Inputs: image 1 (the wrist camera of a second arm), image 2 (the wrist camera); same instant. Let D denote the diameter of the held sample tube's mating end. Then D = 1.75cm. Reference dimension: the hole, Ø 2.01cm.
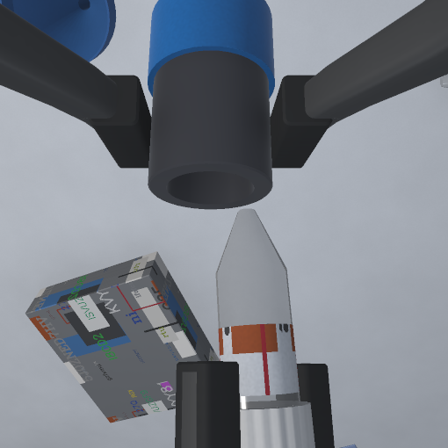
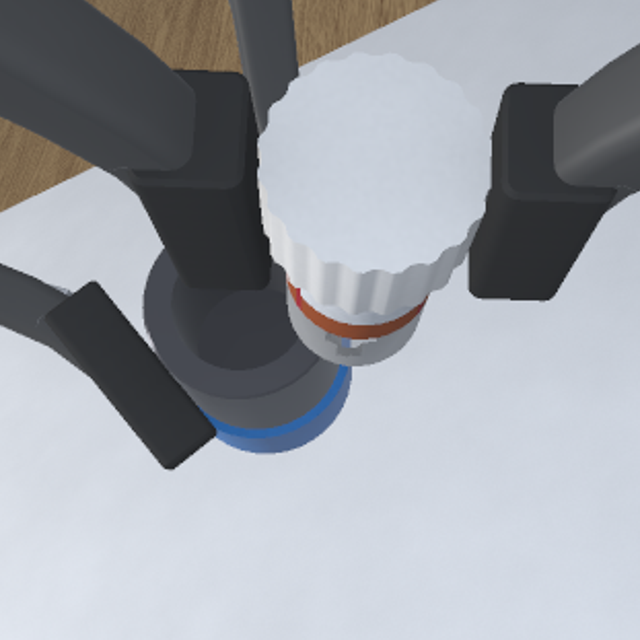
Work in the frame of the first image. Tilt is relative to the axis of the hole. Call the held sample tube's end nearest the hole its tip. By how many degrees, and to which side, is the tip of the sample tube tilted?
3° to the left

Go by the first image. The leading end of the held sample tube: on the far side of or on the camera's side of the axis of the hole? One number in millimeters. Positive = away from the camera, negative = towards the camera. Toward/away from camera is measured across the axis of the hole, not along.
14.1

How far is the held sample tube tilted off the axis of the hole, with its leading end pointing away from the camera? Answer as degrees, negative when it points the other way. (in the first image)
-1
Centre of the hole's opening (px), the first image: (210, 189)
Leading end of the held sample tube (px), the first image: (246, 211)
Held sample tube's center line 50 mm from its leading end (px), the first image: (262, 424)
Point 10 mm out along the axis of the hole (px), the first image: (209, 231)
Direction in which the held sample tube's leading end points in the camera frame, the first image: [-0.05, -0.95, 0.32]
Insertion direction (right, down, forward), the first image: [0.01, -0.94, 0.33]
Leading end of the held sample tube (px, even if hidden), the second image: (349, 333)
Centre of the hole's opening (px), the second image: (240, 302)
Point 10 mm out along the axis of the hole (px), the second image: (232, 282)
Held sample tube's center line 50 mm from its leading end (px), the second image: (370, 198)
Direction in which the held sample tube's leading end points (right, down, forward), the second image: [-0.07, 0.22, 0.97]
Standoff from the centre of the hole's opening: 0.4 mm
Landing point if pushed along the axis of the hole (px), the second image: (349, 334)
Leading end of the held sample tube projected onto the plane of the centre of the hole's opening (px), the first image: (246, 209)

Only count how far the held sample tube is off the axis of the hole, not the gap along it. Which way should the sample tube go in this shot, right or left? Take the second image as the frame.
It should go left.

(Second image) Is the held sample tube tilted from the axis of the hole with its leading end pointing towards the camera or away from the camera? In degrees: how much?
Towards, 1°

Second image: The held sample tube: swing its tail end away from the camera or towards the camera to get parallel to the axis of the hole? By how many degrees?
Towards, 1°
